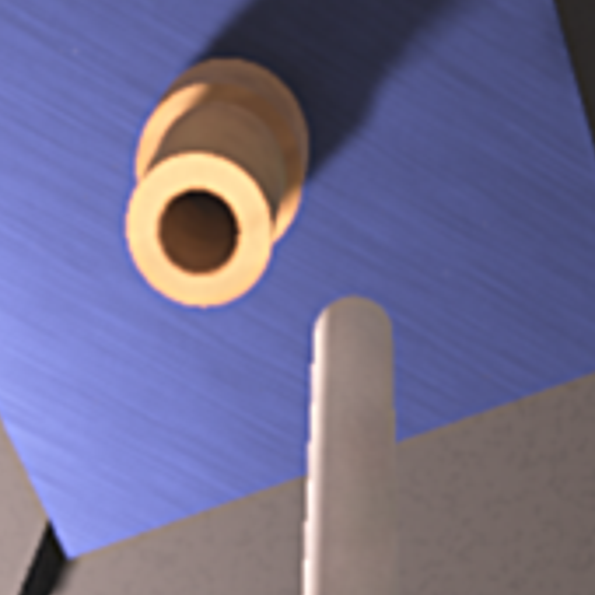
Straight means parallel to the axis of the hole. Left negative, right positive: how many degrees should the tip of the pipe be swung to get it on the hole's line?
3°
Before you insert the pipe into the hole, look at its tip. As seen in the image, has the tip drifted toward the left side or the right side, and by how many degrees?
The left side, 3 degrees
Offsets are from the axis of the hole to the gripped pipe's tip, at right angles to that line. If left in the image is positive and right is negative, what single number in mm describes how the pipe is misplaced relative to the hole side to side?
-19 mm
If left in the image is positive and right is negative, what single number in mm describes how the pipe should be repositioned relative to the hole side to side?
+19 mm
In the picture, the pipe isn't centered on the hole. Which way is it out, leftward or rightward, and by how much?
Rightward, 19 mm
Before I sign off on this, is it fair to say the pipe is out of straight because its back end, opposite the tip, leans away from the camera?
Yes
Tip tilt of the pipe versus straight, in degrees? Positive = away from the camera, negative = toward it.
-5°
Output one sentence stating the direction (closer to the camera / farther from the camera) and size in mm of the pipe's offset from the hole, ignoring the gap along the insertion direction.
The pipe is 6 mm farther from the camera.
